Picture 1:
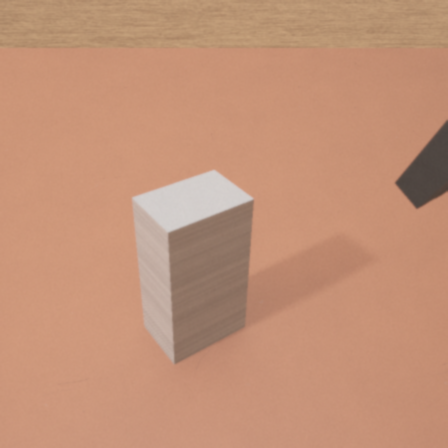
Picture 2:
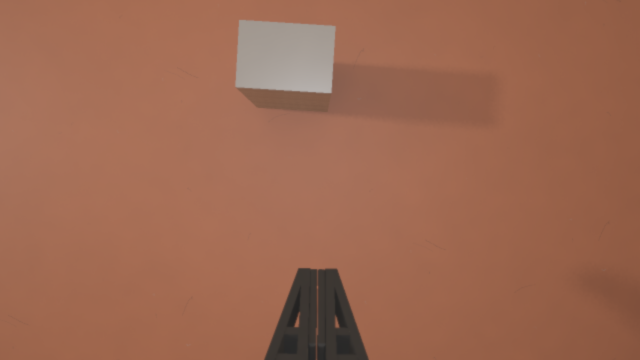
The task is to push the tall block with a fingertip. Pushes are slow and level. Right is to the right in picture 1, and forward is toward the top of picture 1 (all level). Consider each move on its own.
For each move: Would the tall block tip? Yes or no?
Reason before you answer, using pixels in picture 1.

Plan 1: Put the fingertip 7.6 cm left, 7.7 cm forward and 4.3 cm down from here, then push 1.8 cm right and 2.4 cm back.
Center of mass: (194, 268)
Path: (147, 173) to (186, 208)
The push is 5.9 cm up, and the edge of the base is 1.2 cm past the center of mass.
Tipping takes table friction over about 0.2, and most tables have more.
Answer: Yes

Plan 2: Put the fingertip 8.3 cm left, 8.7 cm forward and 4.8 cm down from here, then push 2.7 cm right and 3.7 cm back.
Center of mass: (194, 268)
Path: (134, 171) to (192, 223)
The push is 5.4 cm up, and the edge of the base is 1.2 cm past the center of mass.
Tipping takes table friction over about 0.2, and most tables have more.
Answer: Yes
